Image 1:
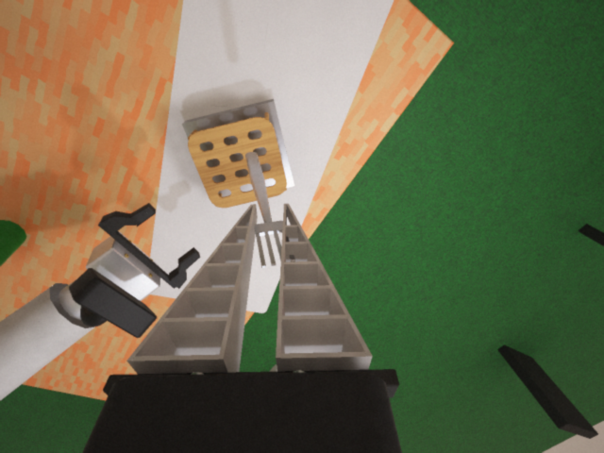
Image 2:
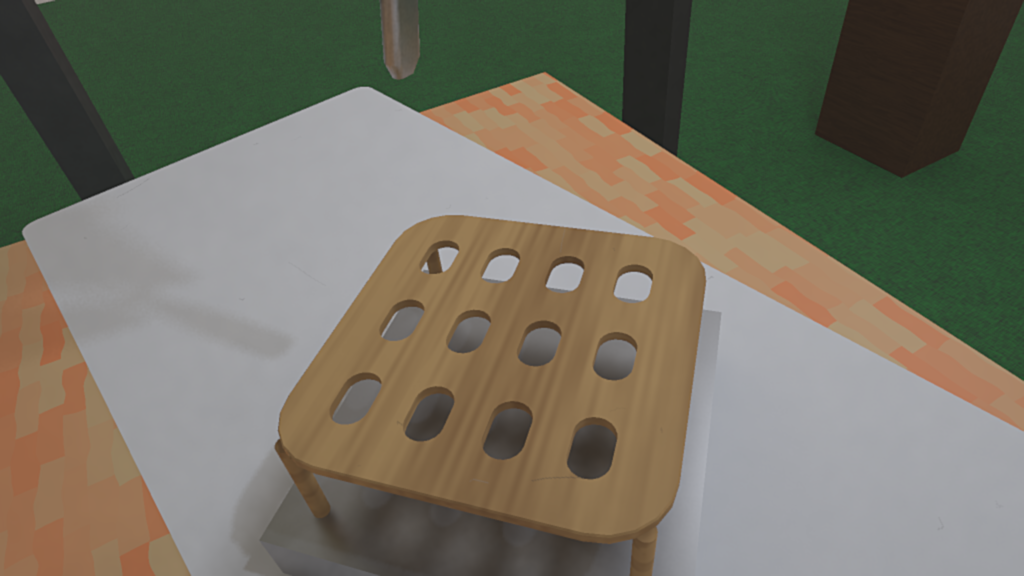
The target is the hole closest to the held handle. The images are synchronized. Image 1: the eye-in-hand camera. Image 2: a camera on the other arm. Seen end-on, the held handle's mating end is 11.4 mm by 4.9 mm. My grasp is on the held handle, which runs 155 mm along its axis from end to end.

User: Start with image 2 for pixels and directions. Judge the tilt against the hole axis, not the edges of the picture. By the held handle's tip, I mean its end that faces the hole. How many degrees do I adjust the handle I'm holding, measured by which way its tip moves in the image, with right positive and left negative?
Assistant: 9°
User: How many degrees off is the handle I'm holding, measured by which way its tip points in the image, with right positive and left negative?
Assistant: -9°
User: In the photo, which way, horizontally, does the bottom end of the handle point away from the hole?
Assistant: Left
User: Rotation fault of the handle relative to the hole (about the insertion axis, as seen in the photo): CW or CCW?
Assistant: CW
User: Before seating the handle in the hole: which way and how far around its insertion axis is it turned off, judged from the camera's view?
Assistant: clockwise 10°
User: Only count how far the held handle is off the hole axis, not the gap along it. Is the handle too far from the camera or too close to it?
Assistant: Too close to the camera, by 3.1 mm.
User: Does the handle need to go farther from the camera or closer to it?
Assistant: Farther from the camera, by 3.1 mm.
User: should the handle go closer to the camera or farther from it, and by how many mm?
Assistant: farther from the camera, 3.1 mm
